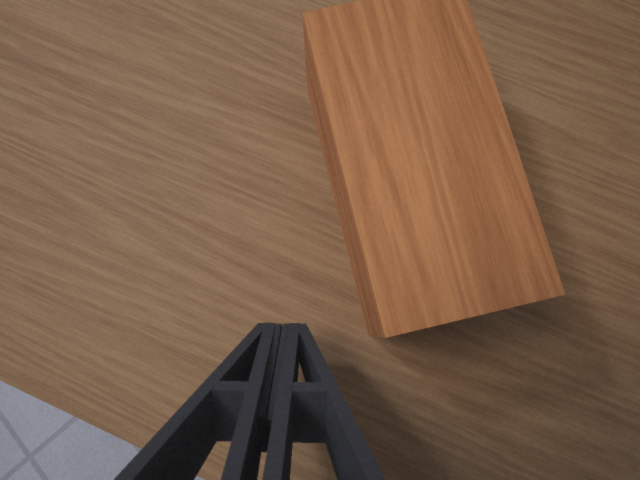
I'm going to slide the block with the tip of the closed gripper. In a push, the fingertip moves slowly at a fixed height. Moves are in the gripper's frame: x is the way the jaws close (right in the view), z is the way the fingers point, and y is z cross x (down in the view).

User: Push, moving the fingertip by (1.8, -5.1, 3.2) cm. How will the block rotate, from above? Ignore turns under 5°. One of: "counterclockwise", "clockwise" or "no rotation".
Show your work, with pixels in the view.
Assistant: The push goes from (282, 337) to (355, 110).
In the view, it goes mostly up.
The center of mass is at (410, 172).
The push's line passes left of the center of mass.
Pushing up, left of the center of mass, turns it clockwise.
Answer: clockwise
